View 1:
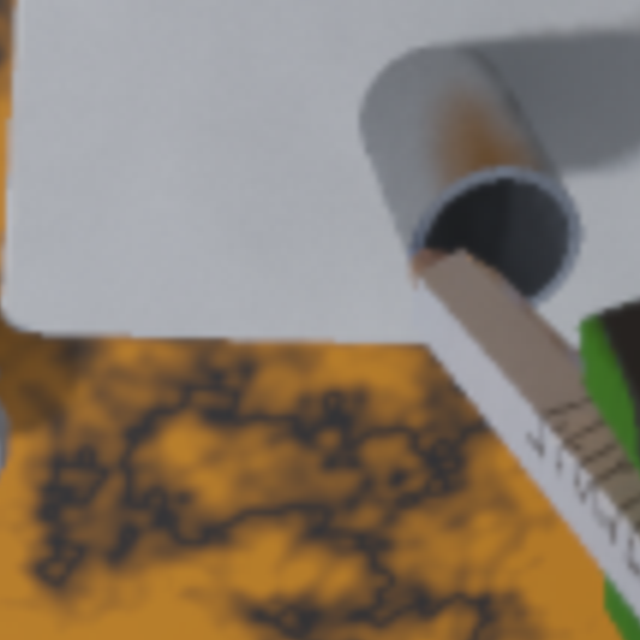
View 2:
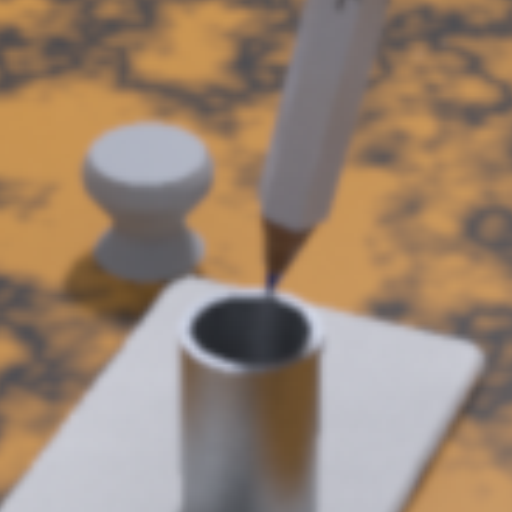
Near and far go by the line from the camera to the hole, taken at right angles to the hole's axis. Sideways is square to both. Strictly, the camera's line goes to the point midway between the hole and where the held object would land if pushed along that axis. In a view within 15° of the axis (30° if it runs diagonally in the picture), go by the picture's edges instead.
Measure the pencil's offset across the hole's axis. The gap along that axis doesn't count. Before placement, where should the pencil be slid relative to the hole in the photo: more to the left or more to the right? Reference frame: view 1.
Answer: It should be slid more to the right.
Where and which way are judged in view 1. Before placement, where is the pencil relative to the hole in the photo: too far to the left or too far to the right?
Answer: It's too far to the left.
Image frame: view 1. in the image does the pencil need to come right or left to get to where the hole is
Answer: right
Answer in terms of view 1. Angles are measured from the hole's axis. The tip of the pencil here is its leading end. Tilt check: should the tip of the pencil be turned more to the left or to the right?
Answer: right
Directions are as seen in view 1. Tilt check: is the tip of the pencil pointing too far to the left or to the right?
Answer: left
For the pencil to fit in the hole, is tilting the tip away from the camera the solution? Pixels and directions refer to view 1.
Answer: No
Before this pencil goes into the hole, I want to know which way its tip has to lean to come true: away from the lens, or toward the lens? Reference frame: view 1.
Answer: Toward the lens
